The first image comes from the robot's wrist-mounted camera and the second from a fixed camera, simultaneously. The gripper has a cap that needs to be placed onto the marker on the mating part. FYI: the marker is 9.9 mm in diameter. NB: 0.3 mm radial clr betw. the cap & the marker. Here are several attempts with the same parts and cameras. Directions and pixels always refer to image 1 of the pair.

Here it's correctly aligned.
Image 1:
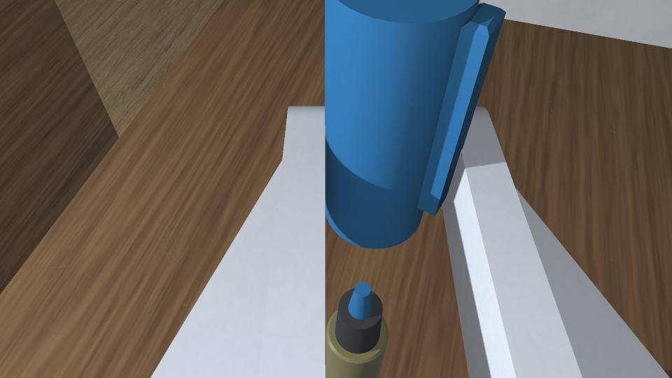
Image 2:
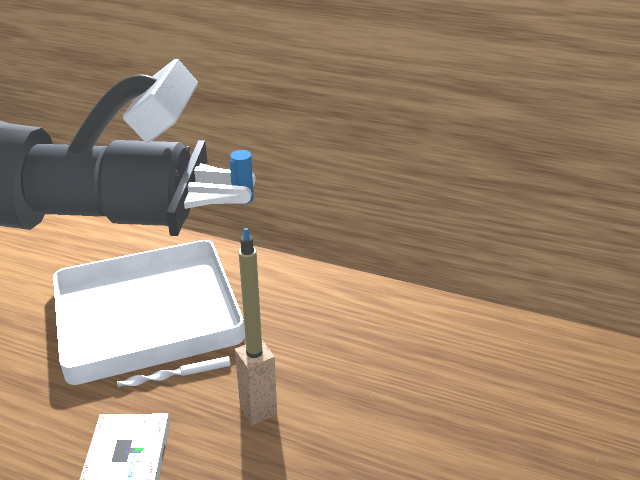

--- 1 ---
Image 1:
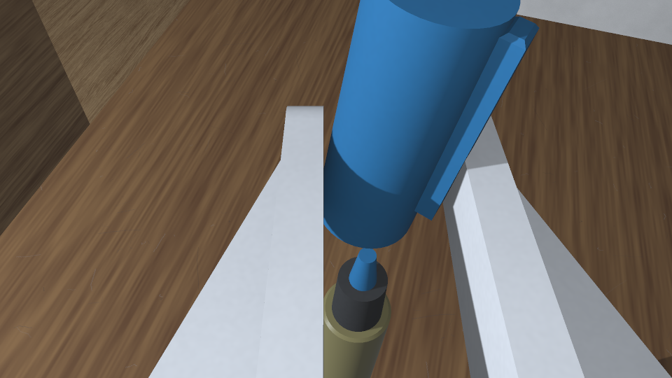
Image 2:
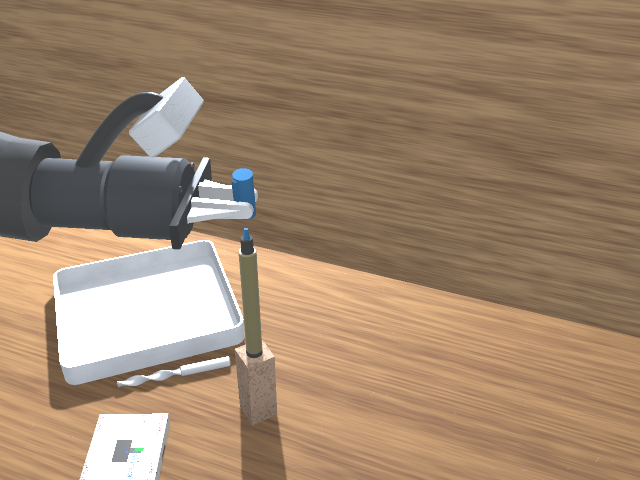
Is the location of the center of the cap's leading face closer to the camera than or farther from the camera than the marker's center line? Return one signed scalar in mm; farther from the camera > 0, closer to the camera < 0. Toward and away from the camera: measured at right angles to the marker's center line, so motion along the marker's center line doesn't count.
0.5
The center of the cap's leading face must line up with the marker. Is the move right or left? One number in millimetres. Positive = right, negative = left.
1.8
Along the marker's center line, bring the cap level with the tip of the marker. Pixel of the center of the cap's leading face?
(357, 250)

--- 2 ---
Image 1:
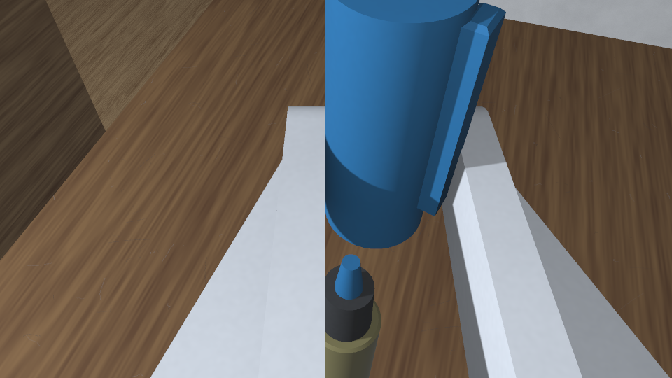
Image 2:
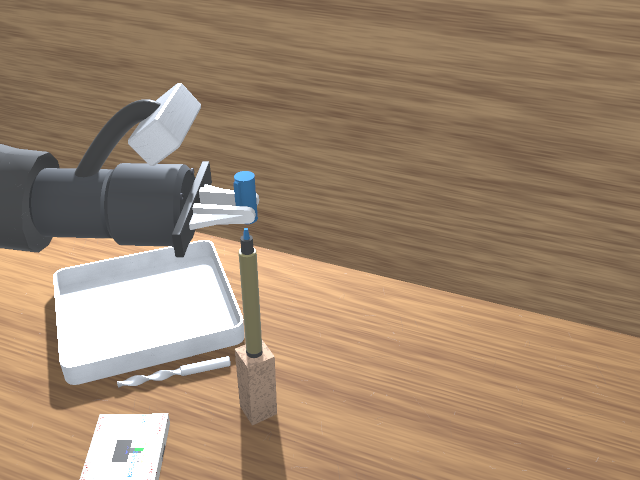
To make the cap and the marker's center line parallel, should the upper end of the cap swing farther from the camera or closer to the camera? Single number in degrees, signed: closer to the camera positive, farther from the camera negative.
-1
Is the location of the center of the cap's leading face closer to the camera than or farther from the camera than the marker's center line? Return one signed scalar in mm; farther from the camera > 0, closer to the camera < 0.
3.0
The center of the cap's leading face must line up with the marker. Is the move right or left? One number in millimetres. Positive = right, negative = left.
-2.4
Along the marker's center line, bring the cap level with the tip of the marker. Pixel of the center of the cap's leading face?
(367, 248)
